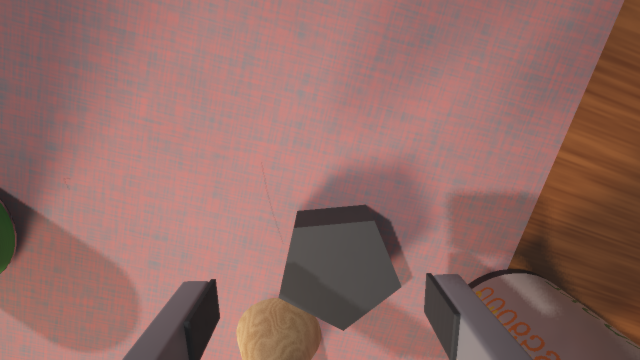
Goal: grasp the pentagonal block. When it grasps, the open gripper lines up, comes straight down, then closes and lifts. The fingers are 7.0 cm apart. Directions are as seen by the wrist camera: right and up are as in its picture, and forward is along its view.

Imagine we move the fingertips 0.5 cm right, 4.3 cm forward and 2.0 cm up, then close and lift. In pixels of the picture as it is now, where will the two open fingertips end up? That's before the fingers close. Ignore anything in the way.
(259, 221) and (404, 217)

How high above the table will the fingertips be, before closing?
2.0 cm

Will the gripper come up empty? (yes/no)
no
